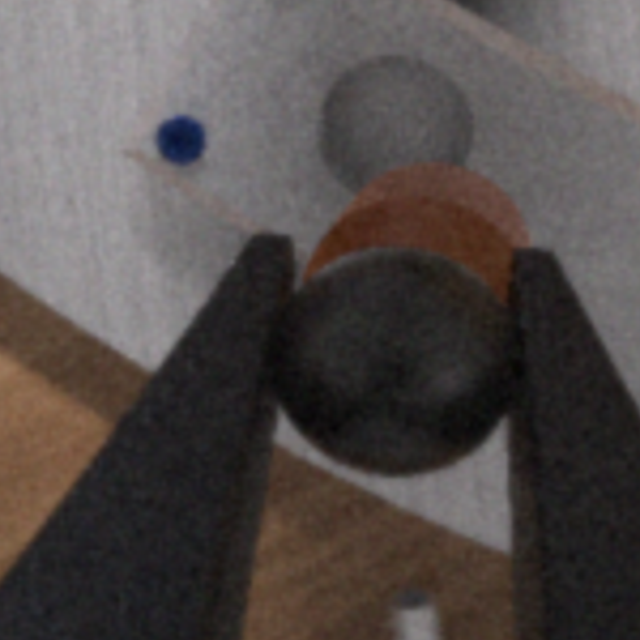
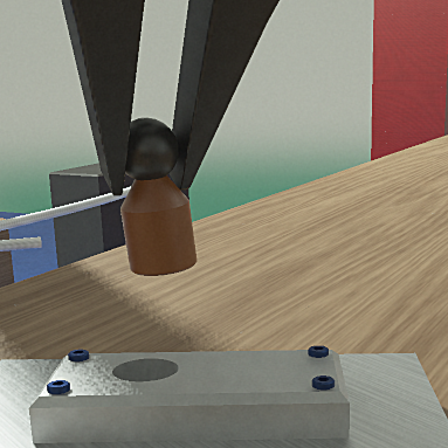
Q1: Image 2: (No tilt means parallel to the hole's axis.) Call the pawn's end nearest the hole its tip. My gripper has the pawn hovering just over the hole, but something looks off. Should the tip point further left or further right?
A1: Further left.
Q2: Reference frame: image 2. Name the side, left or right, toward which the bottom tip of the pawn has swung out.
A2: right
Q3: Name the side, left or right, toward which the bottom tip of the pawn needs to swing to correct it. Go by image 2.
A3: left
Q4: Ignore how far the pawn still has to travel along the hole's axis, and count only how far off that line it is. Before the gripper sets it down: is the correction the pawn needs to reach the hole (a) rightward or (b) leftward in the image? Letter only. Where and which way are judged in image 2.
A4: b
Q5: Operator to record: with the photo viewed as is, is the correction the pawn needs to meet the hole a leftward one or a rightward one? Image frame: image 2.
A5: Leftward
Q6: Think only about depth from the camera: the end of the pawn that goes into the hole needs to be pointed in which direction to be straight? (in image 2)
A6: Toward the camera
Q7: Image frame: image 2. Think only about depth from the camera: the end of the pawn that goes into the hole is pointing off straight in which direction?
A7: Away from the camera
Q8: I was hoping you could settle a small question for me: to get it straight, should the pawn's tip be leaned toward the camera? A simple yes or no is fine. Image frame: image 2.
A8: Yes
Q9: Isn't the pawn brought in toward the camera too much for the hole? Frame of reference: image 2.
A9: Yes
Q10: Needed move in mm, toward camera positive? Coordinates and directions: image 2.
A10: -4.7 mm
